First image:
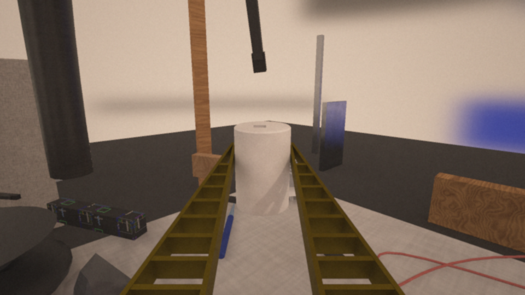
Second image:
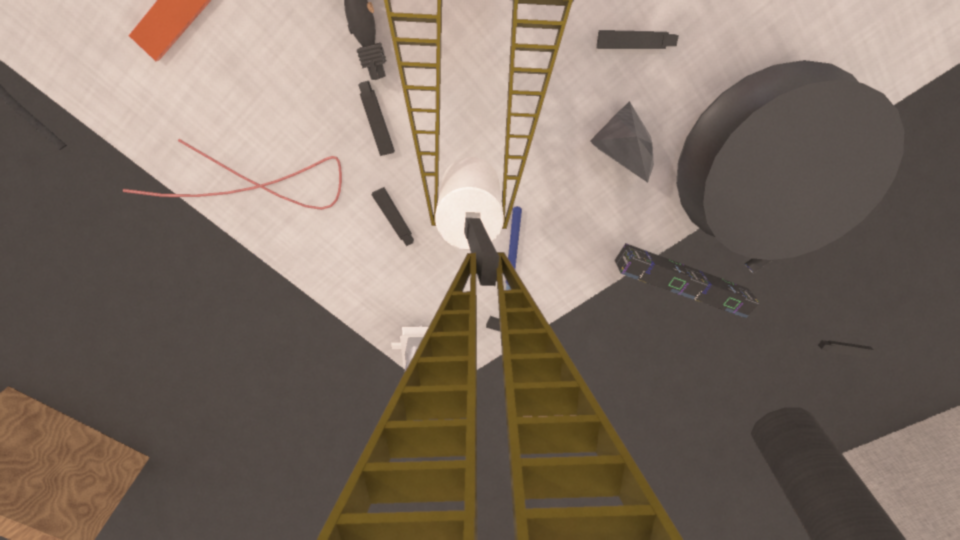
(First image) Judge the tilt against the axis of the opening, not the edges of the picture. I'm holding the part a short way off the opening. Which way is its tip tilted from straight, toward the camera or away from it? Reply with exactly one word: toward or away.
away

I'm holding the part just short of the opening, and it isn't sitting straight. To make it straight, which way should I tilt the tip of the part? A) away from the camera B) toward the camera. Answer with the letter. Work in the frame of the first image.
B

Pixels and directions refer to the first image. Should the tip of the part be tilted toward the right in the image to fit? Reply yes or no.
no

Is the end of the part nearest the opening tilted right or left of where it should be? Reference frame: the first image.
right

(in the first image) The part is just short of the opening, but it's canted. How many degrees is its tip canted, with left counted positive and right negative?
-7°

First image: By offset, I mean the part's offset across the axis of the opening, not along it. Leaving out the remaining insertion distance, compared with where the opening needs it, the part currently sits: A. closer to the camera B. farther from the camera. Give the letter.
A

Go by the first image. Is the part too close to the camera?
Yes.

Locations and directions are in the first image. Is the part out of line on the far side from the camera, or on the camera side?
On the camera side, 10.4 mm.
